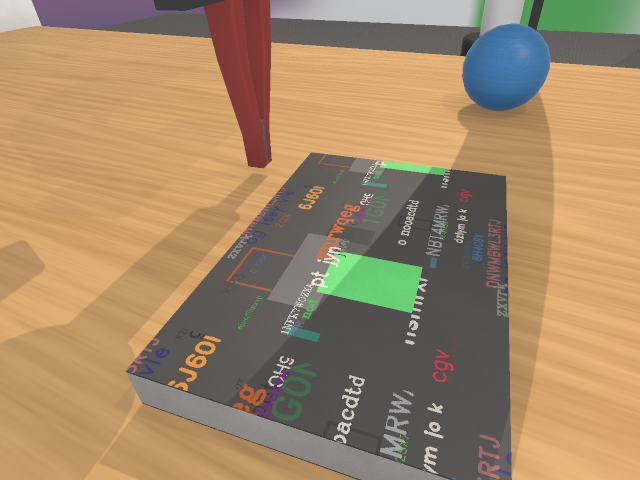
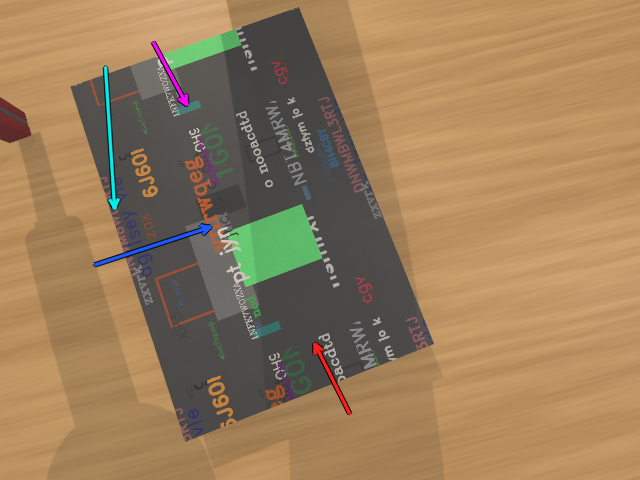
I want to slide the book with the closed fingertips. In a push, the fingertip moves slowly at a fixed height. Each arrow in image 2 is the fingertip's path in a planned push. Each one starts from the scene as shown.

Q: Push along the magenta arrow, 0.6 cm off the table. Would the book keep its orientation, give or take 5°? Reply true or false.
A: true

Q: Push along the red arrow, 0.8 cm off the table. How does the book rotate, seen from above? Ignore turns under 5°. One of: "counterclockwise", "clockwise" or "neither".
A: neither
